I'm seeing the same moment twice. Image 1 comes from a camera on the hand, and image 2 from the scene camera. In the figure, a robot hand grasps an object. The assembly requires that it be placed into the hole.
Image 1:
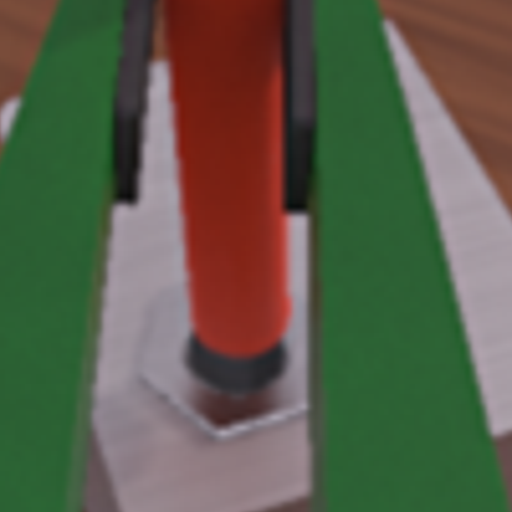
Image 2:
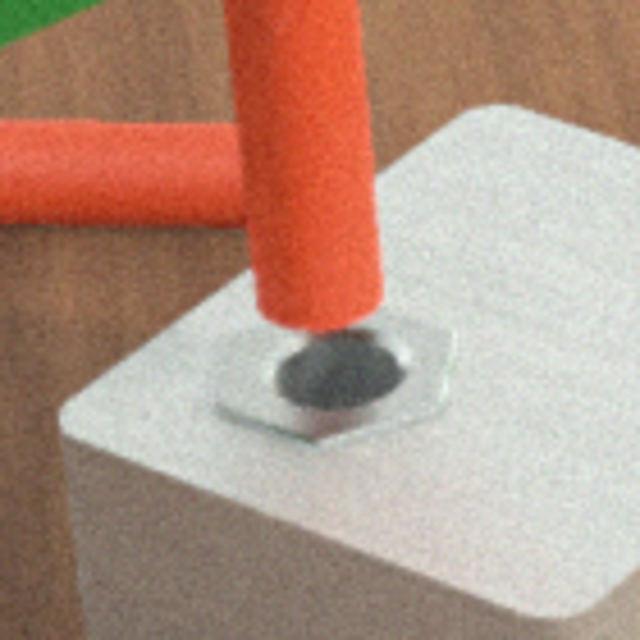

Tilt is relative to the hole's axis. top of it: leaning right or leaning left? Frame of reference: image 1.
left
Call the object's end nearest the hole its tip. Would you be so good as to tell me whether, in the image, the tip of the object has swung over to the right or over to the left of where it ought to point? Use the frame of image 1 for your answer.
It has swung 2.9° over to the right.
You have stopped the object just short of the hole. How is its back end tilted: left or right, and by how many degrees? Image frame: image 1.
Left, 2.9°
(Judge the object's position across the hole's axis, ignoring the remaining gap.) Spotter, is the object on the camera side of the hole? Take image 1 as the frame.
Yes
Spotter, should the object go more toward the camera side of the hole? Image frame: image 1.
No
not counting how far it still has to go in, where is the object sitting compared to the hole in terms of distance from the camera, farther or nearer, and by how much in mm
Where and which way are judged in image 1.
nearer, 1.4 mm
